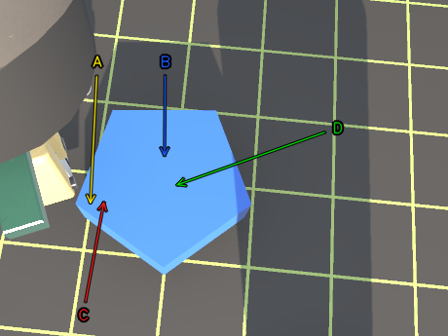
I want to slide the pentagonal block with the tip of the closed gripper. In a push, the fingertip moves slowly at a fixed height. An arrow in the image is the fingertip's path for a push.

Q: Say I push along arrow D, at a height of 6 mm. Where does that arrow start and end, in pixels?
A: From (324, 132) to (177, 184)

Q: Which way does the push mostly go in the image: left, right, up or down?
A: left

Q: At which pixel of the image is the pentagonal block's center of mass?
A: (164, 185)

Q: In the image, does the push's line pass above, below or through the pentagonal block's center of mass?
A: Through it

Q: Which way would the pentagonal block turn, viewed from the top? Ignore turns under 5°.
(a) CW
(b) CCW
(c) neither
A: c
